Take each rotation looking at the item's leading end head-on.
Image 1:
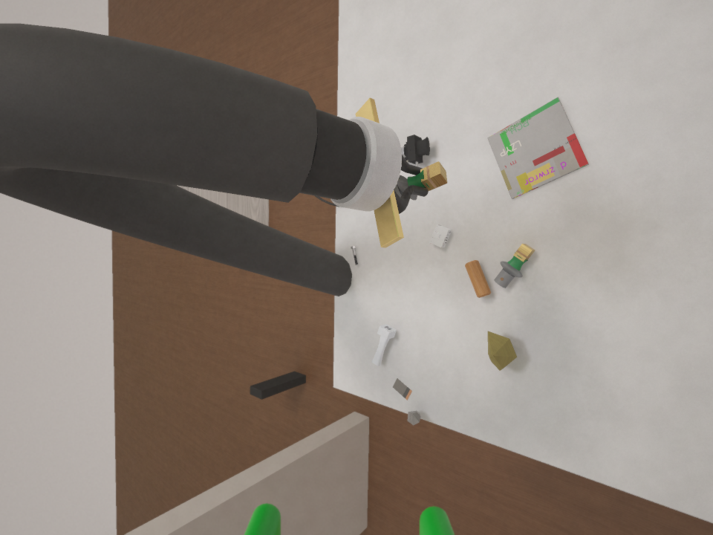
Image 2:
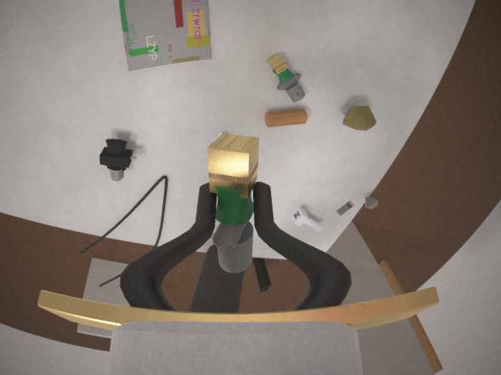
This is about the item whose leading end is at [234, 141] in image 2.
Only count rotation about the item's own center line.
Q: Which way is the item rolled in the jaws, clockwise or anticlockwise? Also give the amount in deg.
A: 17° clockwise
